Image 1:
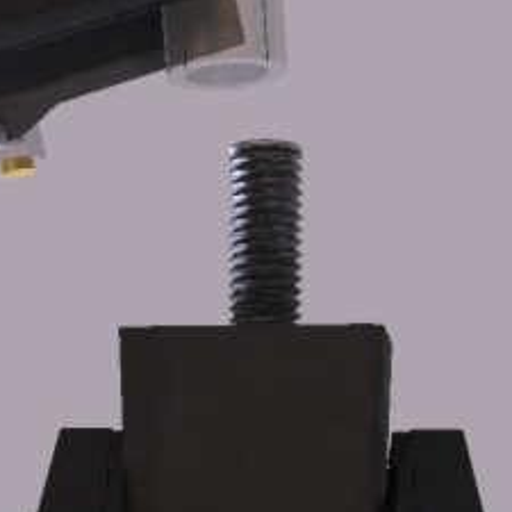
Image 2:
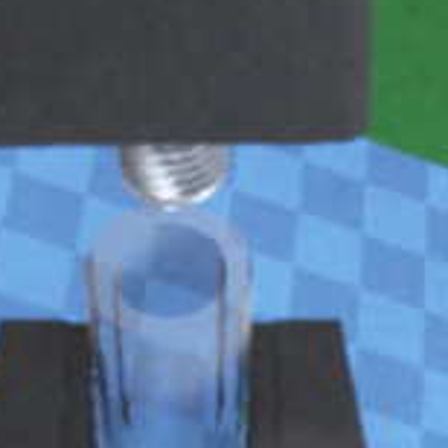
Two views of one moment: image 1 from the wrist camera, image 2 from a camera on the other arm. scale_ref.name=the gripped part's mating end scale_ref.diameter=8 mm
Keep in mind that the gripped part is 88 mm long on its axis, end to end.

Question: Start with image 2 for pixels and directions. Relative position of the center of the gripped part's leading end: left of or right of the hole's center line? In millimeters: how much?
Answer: right, 1 mm
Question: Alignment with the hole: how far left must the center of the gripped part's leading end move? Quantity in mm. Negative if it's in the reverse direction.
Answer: 1
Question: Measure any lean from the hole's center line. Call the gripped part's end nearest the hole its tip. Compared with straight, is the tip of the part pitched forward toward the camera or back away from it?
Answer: The tip is pitched back away from the camera.
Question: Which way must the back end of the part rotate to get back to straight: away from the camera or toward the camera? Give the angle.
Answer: Away from the camera, 4°
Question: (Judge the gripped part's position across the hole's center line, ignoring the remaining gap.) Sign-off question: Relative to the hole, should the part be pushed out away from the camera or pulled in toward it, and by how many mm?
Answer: In toward the camera, 3 mm
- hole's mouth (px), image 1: [227, 74]
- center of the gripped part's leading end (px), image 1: [265, 147]
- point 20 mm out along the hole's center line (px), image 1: [240, 267]
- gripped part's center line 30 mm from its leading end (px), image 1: [264, 434]
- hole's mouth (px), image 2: [168, 269]
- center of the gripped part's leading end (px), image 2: [174, 166]
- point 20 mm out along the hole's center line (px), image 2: [164, 86]
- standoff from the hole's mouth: 8 mm
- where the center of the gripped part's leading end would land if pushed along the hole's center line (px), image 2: [175, 232]
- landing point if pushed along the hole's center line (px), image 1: [260, 72]
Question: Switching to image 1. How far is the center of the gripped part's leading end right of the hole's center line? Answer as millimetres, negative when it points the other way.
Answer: 4
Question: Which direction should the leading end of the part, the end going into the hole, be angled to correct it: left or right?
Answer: left
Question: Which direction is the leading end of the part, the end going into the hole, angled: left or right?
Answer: right
